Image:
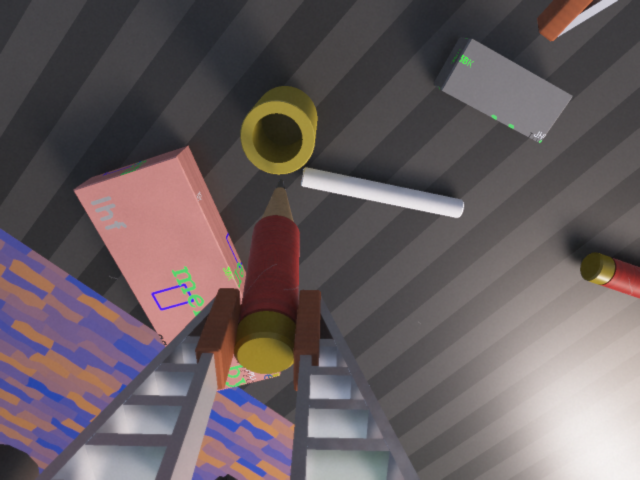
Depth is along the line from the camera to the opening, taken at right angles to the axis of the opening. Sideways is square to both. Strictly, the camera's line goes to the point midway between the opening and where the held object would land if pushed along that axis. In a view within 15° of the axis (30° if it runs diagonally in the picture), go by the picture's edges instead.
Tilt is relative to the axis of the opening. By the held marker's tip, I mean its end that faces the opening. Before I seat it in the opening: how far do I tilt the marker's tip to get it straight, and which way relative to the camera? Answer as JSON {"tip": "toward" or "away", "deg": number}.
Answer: {"tip": "away", "deg": 9}
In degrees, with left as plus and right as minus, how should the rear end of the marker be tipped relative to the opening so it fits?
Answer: +6°
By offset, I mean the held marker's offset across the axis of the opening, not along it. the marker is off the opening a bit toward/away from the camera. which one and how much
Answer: away, 15.2 mm
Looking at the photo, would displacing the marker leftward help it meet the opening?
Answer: Yes
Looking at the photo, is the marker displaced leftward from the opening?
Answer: No
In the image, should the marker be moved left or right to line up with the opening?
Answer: Left
